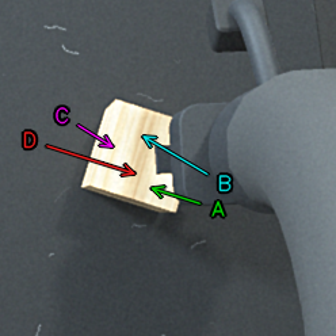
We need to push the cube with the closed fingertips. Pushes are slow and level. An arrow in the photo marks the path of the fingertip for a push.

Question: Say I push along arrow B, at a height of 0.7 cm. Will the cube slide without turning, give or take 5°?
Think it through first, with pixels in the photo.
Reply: The push goes from [207, 174] to [143, 136].
In the photo, it goes mostly left.
The center of mass is at [138, 158]. Projected to the push's height, it's at [133, 160].
The push's line passes above the center of mass.
Pushing left, above the center of mass, turns it counterclockwise.
Answer: No.
